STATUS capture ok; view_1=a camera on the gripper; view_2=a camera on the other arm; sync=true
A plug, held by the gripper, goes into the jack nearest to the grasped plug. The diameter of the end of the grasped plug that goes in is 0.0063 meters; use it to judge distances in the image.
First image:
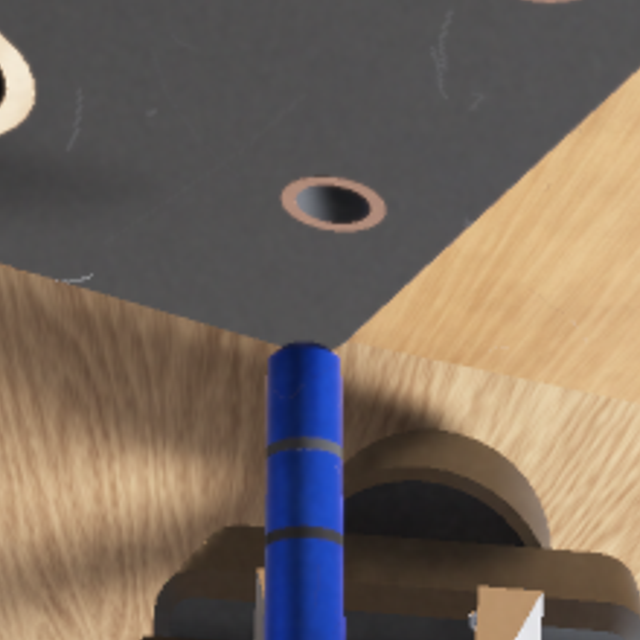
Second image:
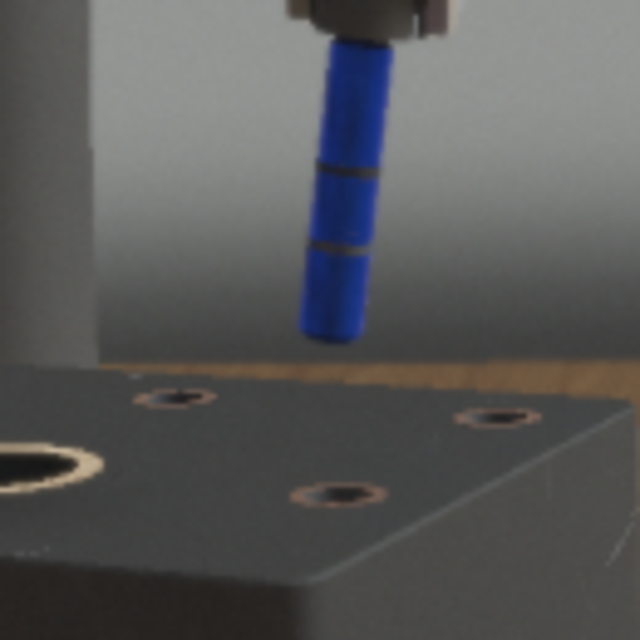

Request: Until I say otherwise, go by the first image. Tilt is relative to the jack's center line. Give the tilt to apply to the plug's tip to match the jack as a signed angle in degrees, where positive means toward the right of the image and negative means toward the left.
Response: +8.3°
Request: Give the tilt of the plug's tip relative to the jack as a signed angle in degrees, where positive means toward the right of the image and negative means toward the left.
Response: -8.3°
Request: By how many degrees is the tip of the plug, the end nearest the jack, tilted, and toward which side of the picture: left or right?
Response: 8.3° to the left
